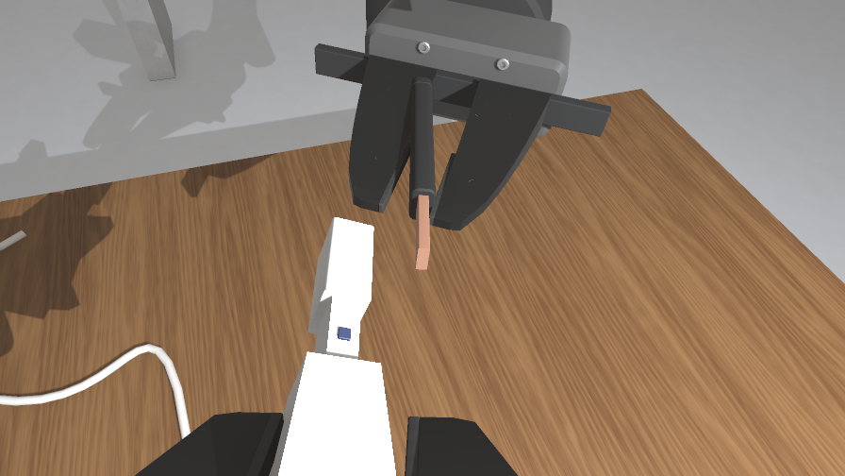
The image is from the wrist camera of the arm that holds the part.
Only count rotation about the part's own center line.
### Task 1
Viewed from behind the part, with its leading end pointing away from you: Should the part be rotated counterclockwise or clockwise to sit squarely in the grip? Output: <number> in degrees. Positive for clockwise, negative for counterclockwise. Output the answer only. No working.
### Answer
-21
